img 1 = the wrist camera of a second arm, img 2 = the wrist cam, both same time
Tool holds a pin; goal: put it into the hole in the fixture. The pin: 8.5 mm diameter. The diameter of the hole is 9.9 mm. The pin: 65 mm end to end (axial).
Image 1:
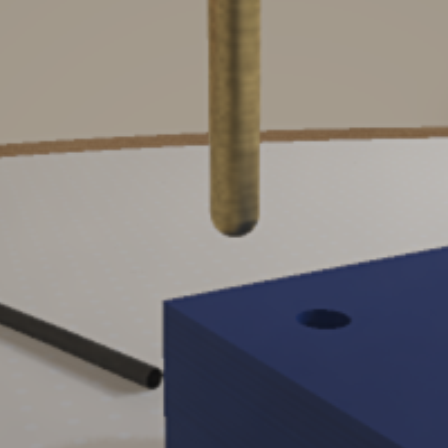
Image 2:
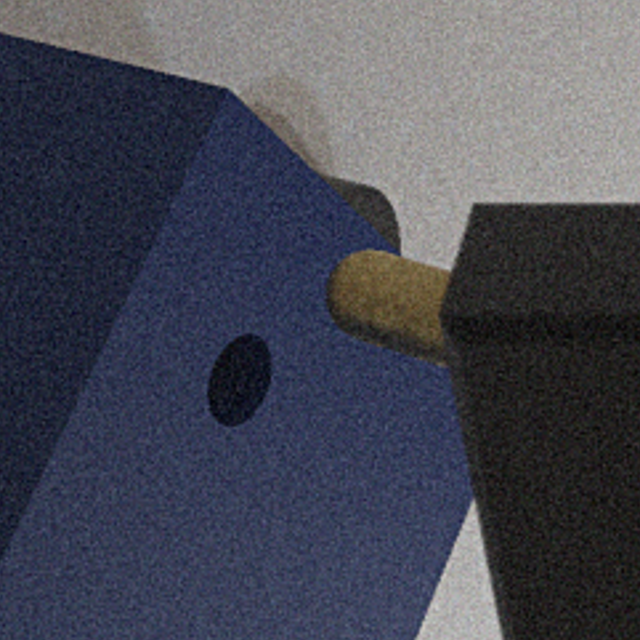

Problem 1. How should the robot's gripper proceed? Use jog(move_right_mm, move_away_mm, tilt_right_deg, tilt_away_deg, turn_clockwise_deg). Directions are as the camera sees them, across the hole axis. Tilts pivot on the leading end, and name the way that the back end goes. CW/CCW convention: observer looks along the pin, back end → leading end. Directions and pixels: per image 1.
jog(15.9, 0.4, 1, 3, 0)
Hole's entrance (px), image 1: (323,319)
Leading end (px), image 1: (235,235)
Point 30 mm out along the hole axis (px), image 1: (331,151)
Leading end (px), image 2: (336,285)
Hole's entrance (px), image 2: (240,380)
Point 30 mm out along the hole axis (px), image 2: (493,458)
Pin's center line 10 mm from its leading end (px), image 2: (423,311)
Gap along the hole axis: 15 mm
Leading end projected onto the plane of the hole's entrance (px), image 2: (207,248)
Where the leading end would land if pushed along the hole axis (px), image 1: (233,316)
